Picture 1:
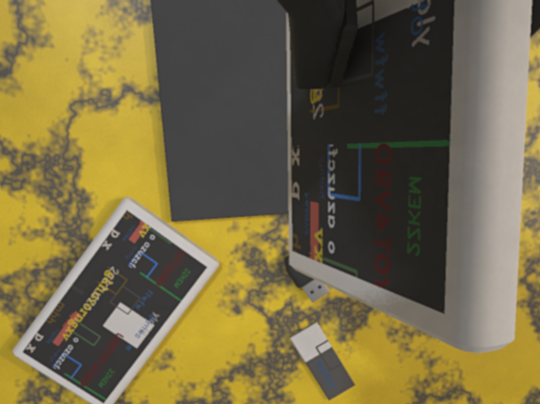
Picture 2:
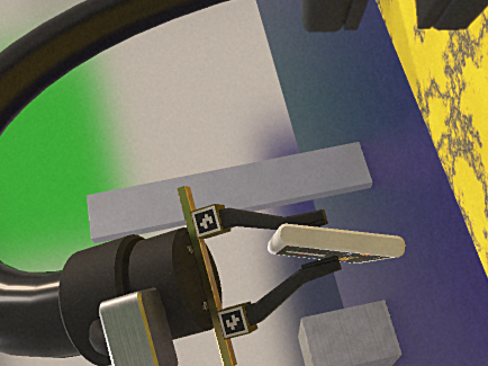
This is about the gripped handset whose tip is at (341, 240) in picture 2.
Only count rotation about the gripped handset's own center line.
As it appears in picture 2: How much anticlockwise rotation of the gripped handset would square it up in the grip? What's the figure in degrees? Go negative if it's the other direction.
22
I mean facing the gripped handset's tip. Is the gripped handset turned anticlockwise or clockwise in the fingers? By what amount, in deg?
22 degrees clockwise
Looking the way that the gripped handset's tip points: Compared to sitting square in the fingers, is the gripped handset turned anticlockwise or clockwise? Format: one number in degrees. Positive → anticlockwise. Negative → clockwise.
22
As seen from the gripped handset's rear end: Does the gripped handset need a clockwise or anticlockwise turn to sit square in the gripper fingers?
Clockwise
